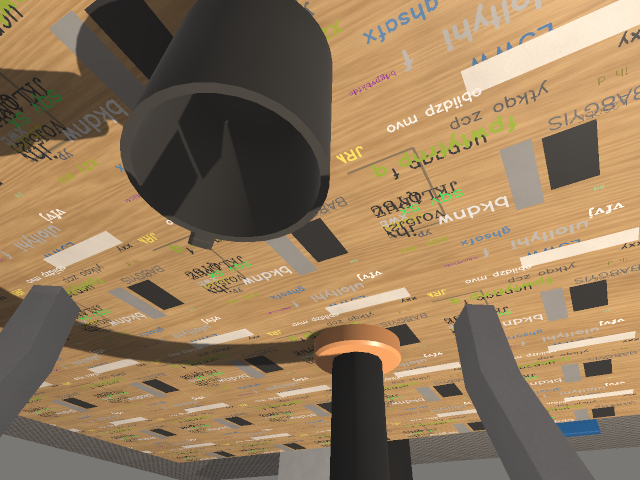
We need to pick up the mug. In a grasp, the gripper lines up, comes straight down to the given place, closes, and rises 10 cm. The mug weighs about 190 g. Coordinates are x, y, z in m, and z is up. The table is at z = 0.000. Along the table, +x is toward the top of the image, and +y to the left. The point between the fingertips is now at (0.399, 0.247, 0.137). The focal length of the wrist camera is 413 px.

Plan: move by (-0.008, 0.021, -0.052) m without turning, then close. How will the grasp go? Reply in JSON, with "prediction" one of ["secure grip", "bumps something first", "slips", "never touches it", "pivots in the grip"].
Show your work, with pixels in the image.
Open fingertips: (85, 186) and (372, 199)
Their height above the table: 0.085 m
Way in: clear.
Between the pads: nothing. They close 0.005 m short of it.
Answer: {"prediction": "never touches it"}

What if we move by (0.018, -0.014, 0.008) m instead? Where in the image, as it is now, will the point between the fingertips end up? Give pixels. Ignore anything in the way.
(314, 298)

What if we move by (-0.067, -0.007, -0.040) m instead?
(306, 305)

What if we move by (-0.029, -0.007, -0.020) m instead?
(299, 300)

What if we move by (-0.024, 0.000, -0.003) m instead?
(274, 335)
